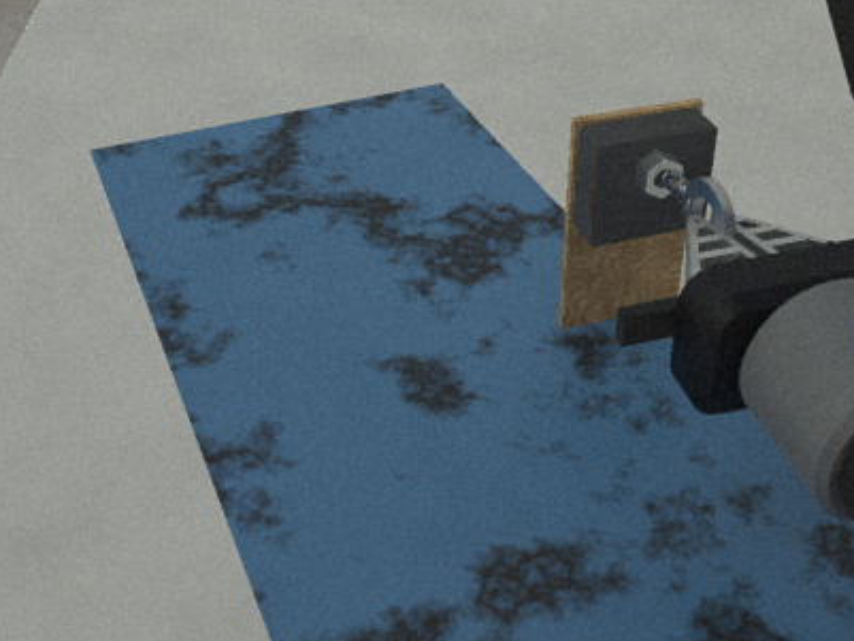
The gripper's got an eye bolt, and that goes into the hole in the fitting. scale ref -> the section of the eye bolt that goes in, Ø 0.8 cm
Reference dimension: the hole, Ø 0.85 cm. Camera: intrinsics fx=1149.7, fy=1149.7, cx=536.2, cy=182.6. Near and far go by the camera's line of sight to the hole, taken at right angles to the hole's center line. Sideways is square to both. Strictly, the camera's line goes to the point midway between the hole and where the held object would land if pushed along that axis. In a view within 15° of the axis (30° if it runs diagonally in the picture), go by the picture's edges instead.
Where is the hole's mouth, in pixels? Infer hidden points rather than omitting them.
(664, 179)
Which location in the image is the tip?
(670, 178)
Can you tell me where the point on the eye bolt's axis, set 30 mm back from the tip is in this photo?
(707, 218)
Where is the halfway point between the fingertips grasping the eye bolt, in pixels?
(703, 217)
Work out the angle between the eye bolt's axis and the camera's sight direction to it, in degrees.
42°
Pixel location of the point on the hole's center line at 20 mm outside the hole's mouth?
(688, 206)
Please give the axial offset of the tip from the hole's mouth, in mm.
5.8 mm
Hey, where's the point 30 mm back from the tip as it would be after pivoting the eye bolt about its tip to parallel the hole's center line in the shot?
(707, 218)
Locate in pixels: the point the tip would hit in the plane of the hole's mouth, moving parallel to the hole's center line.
(663, 170)
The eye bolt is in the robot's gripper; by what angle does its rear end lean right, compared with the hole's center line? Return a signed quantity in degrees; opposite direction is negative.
0
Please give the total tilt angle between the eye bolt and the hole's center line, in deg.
0°
